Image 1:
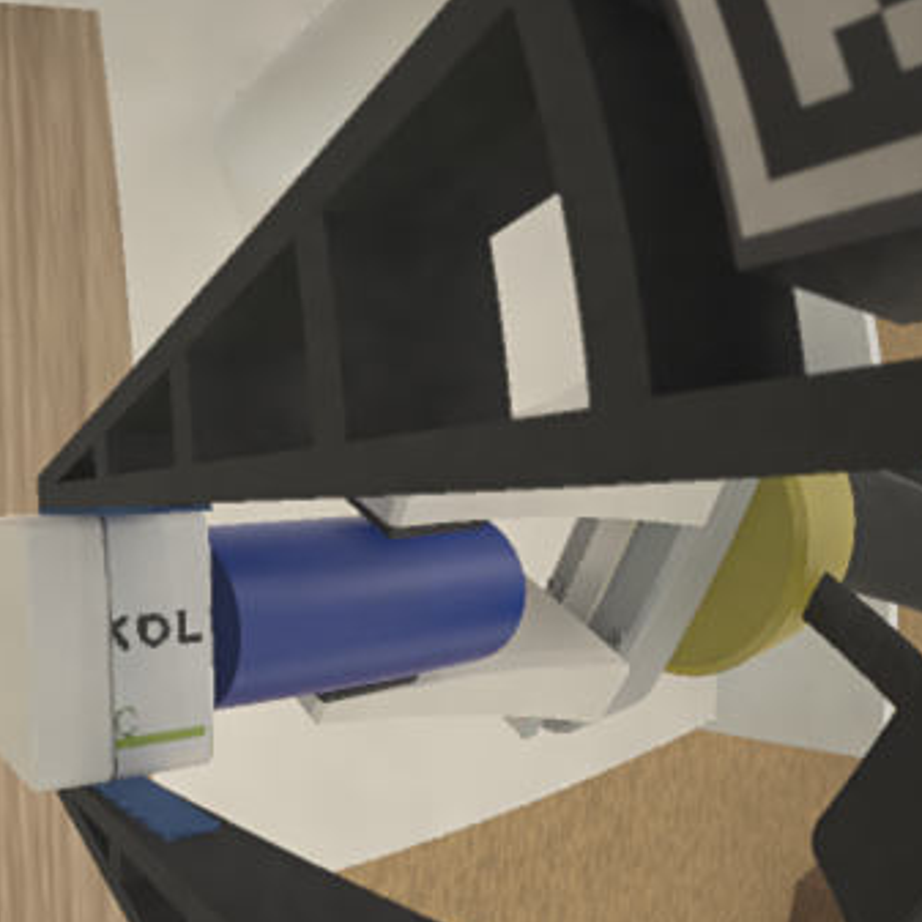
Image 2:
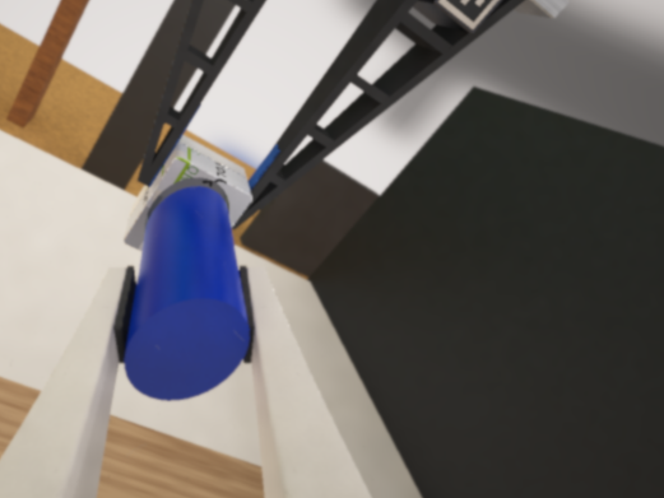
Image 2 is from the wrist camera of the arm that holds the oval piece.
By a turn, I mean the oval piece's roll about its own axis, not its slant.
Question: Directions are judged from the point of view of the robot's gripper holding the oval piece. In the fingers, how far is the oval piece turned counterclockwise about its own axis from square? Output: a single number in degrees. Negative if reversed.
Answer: -31.3
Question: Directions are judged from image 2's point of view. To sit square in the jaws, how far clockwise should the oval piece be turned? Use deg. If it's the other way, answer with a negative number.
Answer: -31.3
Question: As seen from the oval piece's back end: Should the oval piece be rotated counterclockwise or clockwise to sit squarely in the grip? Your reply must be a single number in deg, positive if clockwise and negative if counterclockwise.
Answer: -31.3
